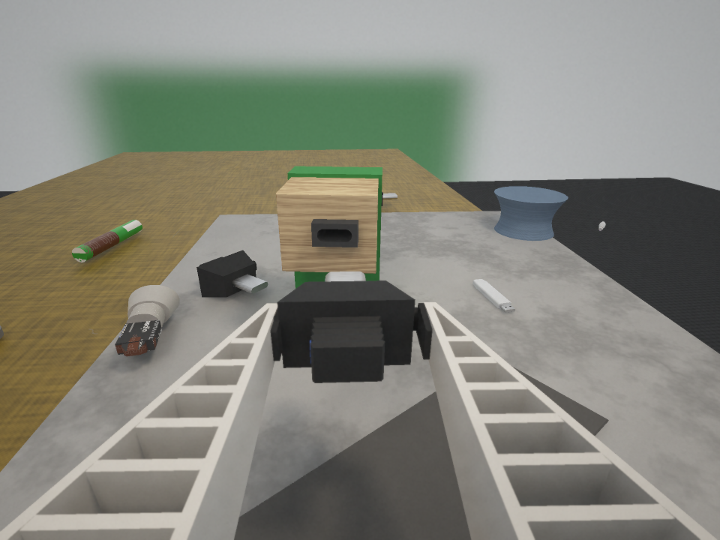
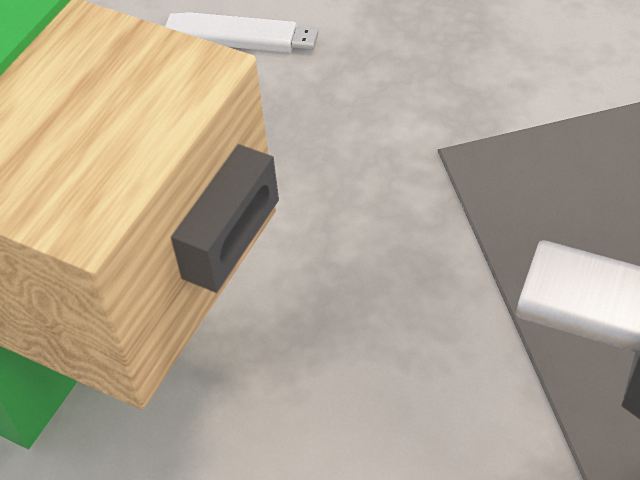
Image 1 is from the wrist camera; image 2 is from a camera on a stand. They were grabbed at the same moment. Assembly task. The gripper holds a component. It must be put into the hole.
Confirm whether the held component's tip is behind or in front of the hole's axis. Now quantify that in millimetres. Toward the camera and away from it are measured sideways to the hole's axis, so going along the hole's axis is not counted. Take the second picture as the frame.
Behind, 5 mm
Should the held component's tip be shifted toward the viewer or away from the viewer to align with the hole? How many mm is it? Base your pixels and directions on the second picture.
Toward, 5 mm
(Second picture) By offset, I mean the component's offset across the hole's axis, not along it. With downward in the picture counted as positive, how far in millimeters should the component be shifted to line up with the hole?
+9 mm
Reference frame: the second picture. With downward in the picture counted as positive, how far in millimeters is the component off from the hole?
-9 mm
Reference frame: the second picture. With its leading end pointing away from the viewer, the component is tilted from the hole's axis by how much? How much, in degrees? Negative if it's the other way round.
-3.4
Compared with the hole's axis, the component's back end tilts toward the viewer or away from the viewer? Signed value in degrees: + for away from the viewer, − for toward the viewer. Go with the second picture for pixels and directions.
3.4
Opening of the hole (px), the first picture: (334, 235)
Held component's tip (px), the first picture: (345, 276)
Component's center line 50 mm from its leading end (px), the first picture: (347, 350)
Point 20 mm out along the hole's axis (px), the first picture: (330, 249)
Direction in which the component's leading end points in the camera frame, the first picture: [-0.05, -0.42, 0.90]
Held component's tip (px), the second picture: (528, 277)
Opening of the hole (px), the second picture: (245, 224)
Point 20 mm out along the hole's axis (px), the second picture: (341, 261)
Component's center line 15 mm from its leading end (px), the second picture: (613, 301)
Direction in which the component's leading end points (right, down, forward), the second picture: [-0.93, -0.27, 0.26]
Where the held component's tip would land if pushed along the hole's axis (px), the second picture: (270, 183)
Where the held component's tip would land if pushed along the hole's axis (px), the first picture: (353, 234)
